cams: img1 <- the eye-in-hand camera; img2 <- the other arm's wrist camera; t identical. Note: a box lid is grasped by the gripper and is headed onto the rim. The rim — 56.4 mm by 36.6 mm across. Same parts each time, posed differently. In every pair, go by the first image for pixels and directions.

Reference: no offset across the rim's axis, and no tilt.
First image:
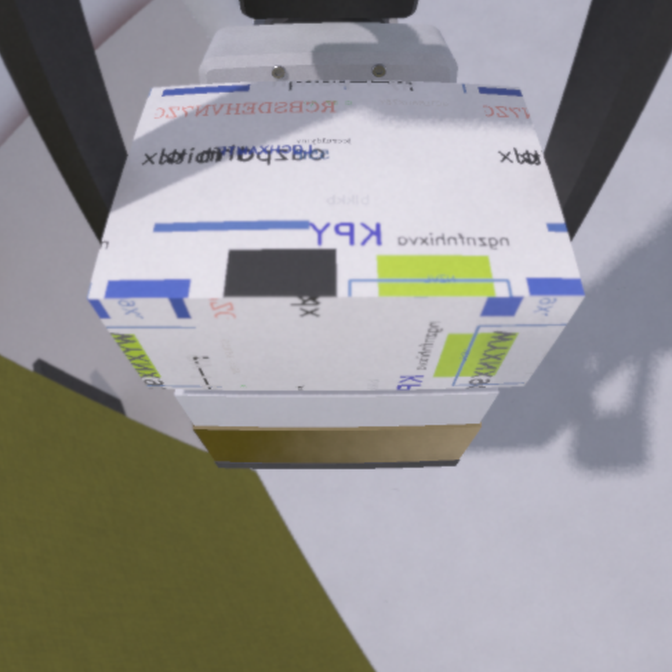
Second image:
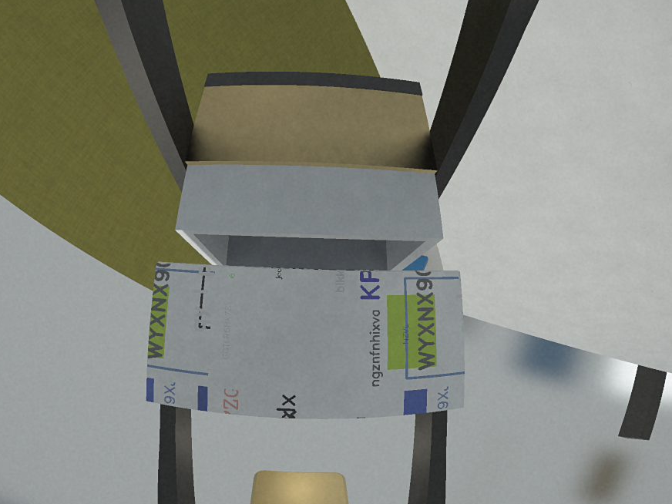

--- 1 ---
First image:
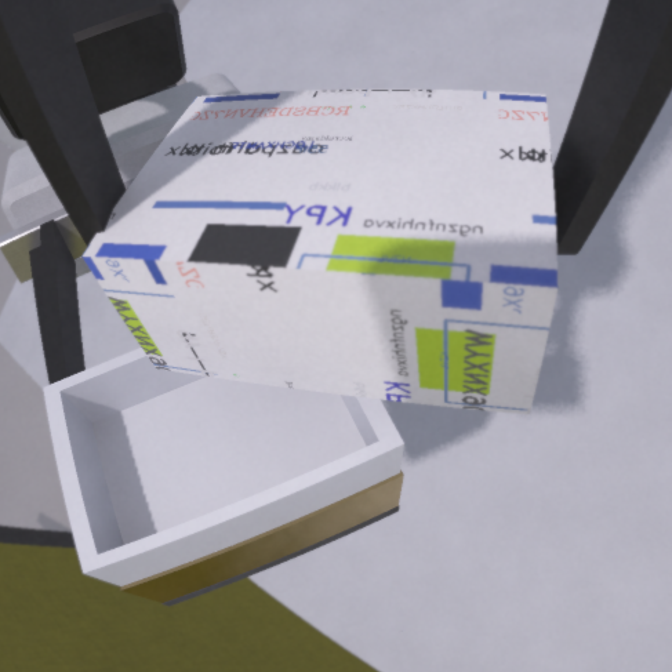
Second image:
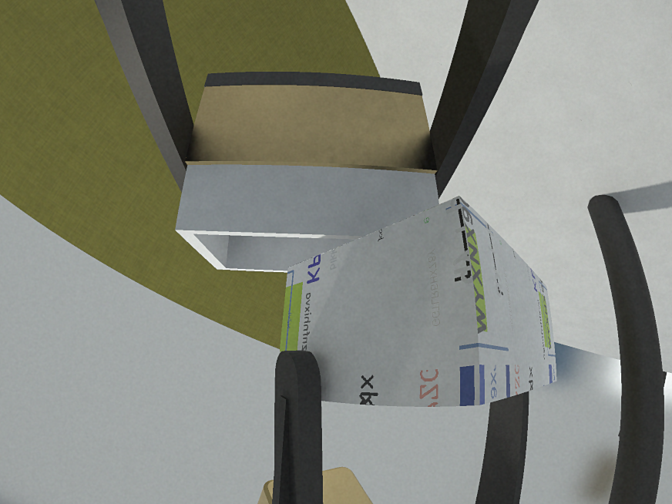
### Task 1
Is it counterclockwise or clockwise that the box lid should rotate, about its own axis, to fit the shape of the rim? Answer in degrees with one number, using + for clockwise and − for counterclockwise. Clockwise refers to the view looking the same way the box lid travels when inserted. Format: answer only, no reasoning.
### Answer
-37

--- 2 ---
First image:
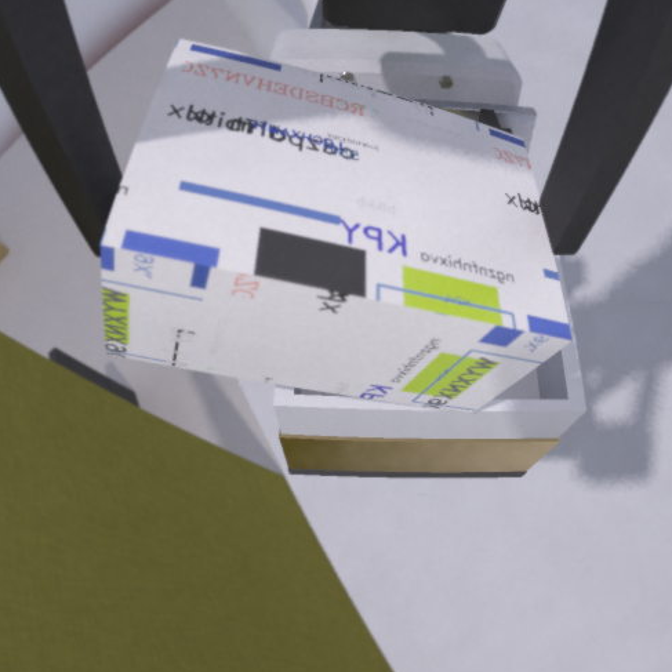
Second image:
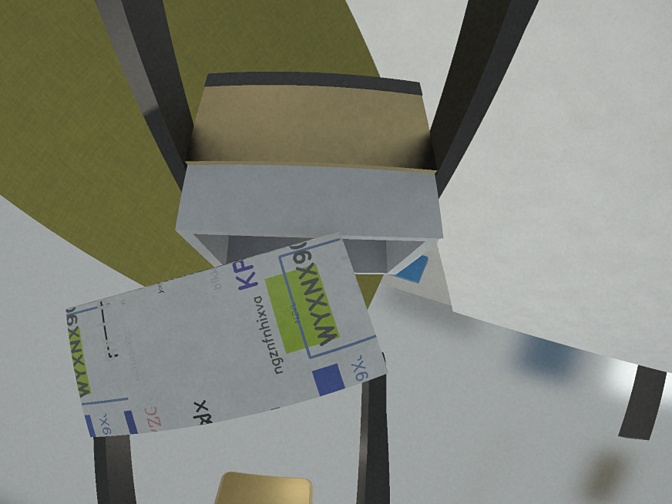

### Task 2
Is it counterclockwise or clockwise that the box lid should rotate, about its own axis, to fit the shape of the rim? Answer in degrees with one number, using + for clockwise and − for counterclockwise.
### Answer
1

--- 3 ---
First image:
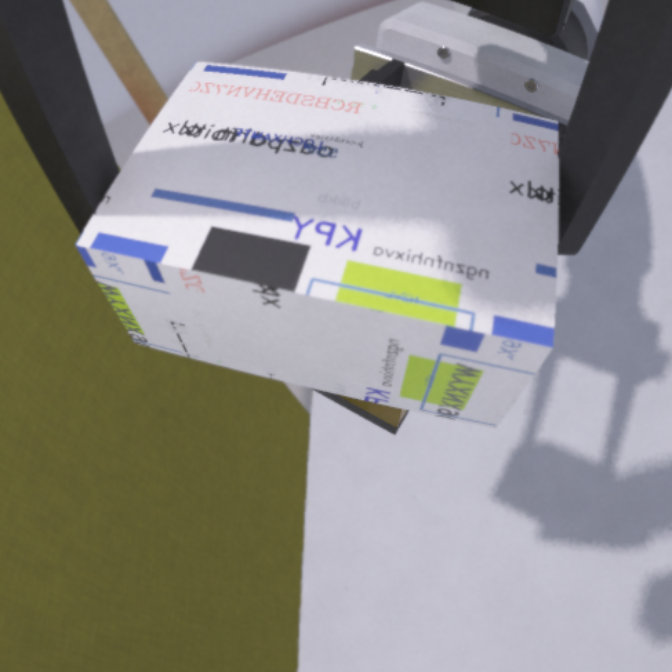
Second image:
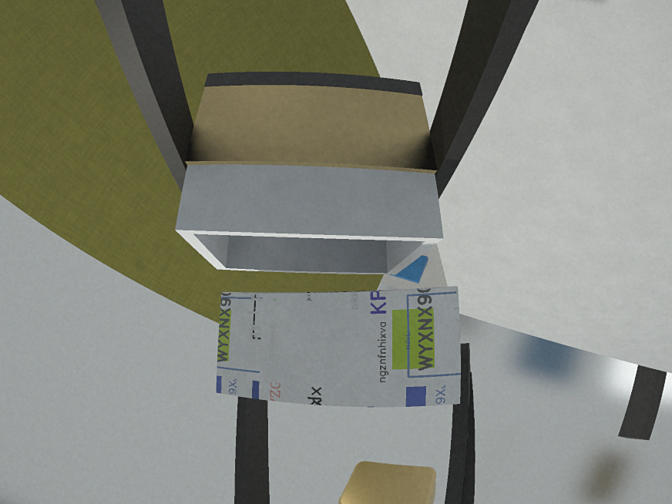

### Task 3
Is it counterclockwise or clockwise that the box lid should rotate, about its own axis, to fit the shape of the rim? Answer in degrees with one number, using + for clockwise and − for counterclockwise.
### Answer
17

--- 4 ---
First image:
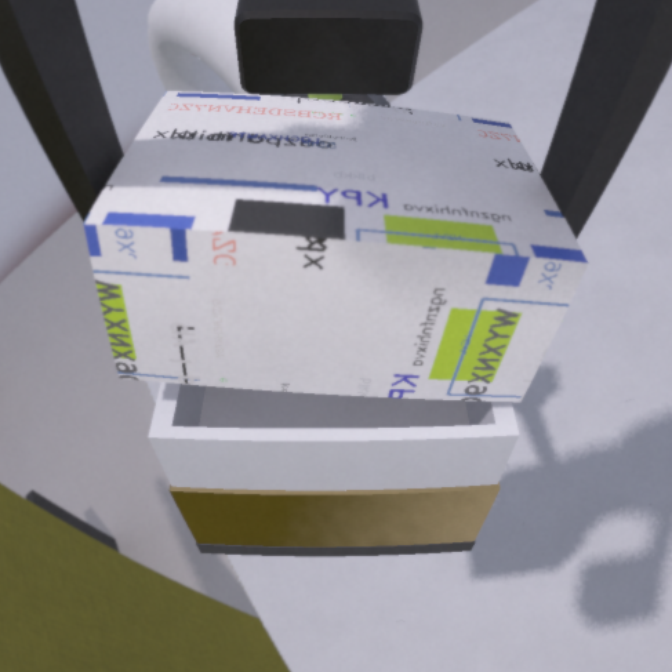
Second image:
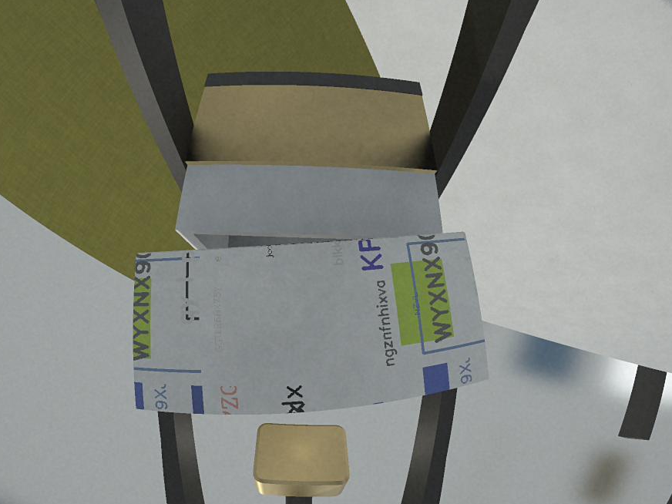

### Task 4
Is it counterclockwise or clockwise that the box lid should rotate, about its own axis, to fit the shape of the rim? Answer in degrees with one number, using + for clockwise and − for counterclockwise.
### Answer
0
